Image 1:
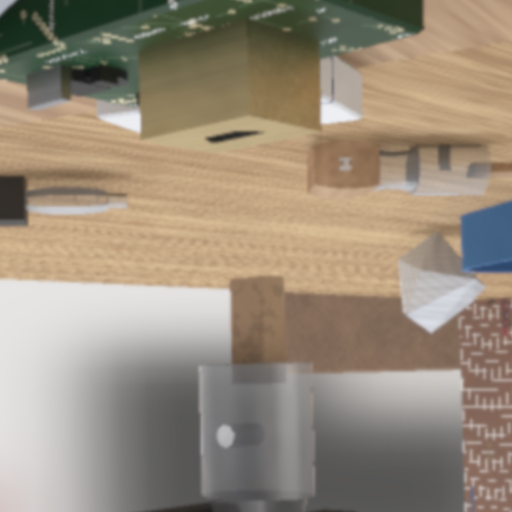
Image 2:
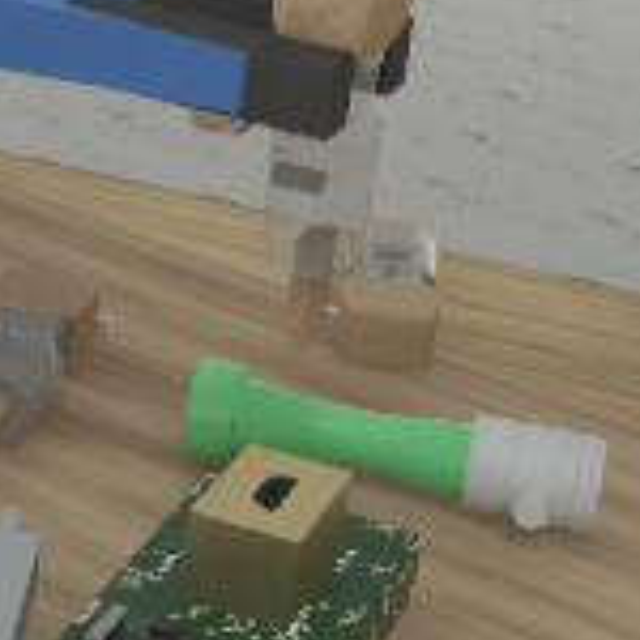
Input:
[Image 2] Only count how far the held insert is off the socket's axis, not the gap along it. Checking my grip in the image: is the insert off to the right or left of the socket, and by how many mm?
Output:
Right, 1.0 mm
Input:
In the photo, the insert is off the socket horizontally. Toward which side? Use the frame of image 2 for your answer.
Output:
The right side
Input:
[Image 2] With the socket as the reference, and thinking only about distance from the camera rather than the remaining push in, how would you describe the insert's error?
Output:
Further from the camera than the target
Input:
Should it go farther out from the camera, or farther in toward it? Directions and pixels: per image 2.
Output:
Farther in toward the camera, 4.0 mm.
